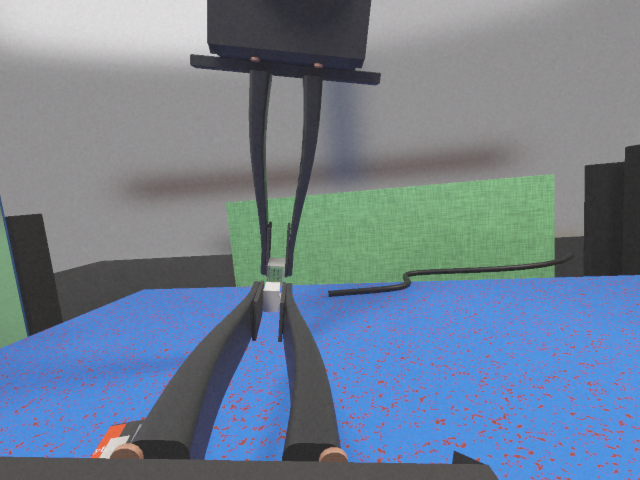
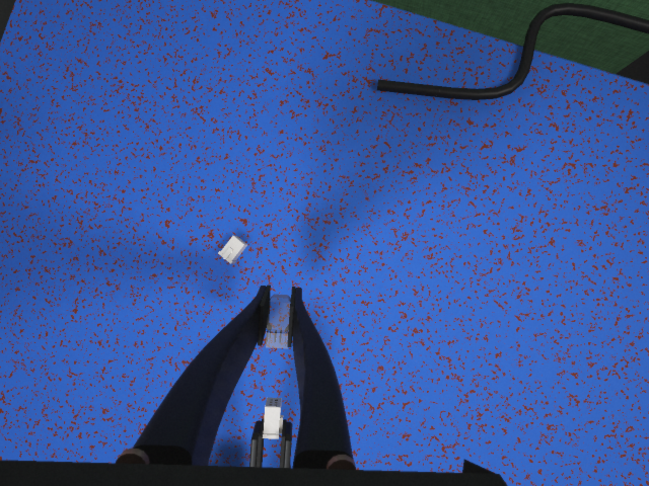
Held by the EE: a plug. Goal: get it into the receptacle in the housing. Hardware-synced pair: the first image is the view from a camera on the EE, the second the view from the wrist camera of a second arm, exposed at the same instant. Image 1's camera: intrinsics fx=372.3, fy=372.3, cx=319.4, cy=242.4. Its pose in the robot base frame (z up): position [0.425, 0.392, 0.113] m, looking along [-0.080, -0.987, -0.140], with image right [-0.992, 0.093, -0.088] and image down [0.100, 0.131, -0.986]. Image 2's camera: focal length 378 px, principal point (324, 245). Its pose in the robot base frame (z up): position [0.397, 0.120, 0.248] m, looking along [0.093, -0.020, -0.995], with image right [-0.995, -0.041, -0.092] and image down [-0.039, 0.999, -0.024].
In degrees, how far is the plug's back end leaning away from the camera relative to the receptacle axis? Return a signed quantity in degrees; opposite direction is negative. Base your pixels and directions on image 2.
+2
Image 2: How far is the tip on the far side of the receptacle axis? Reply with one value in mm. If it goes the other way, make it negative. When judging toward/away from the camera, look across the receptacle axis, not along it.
-0.2
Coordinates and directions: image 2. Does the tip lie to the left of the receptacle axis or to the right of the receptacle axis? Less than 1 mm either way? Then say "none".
none
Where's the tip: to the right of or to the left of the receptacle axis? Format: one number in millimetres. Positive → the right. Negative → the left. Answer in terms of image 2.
0.0
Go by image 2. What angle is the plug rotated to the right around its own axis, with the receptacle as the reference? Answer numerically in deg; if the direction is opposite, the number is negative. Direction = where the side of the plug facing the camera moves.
-1
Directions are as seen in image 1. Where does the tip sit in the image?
(272, 290)
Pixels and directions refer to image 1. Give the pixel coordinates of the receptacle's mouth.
(275, 276)
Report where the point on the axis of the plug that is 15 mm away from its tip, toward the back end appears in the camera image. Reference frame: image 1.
(271, 301)
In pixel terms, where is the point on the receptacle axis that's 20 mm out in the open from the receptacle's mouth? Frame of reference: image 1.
(273, 285)
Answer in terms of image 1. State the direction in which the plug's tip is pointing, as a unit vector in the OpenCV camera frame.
[-0.06, -0.22, 0.97]
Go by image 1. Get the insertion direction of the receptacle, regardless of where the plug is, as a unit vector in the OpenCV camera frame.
[-0.06, -0.19, 0.98]
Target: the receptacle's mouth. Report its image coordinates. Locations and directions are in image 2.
(277, 344)
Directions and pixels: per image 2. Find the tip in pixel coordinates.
(273, 402)
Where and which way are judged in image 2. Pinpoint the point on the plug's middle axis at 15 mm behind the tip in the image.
(271, 431)
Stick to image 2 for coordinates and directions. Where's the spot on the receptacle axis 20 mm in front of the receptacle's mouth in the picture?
(274, 383)
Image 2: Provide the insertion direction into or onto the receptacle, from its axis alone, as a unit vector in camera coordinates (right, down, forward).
[0.07, -1.00, -0.04]
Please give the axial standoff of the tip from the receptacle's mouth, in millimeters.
29.1 mm
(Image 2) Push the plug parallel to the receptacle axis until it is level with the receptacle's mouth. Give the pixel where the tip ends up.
(277, 344)
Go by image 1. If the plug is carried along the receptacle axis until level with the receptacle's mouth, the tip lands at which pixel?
(275, 275)
